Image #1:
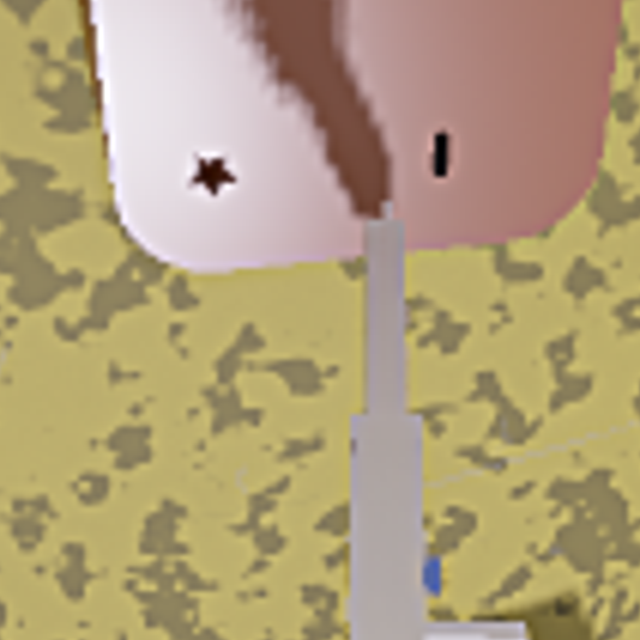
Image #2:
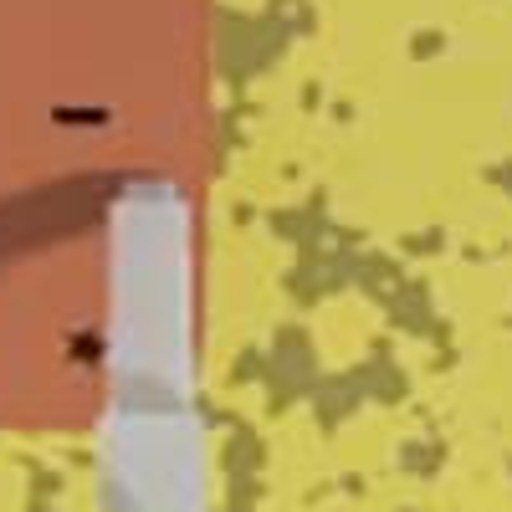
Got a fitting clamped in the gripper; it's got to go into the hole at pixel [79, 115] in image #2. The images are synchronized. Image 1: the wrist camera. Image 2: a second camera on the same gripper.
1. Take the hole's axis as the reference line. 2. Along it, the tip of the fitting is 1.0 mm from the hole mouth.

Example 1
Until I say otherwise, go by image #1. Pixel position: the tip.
[384, 218]

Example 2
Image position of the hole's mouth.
[441, 154]

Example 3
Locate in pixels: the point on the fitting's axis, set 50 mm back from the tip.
[386, 610]

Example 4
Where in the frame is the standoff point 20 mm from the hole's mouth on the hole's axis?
[490, 282]

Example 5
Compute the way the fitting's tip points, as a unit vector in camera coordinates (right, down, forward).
[-0.04, -0.82, 0.57]

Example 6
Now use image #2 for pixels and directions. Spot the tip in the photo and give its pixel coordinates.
[148, 186]

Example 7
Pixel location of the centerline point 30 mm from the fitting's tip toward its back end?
[151, 431]

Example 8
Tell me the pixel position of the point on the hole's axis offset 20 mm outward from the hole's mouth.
[62, 227]

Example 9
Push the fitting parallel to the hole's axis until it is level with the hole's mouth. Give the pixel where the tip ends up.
[149, 181]

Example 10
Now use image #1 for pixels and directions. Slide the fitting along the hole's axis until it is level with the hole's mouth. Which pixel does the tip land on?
[382, 212]

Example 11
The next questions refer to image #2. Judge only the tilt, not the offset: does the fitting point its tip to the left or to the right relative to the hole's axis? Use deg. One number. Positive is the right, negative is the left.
-4.4

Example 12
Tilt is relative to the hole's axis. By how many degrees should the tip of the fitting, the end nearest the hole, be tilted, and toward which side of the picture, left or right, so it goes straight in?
4.4° to the right

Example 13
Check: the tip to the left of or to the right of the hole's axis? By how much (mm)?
Right, 6.6 mm

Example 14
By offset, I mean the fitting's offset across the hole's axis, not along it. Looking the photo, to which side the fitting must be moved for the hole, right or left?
Left

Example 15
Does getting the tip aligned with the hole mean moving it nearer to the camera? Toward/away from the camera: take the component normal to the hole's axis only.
Yes

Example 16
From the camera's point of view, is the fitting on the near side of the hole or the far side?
The far side.

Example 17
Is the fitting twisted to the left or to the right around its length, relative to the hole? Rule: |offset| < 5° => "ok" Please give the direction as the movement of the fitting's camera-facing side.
ok

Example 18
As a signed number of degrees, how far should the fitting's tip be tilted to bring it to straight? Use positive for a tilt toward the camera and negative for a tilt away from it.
-11.2°

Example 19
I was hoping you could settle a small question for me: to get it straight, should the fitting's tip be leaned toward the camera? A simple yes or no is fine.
No

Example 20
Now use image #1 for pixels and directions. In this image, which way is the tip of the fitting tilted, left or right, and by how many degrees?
Right, 12.0 degrees

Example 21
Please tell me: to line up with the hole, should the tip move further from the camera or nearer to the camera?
Nearer
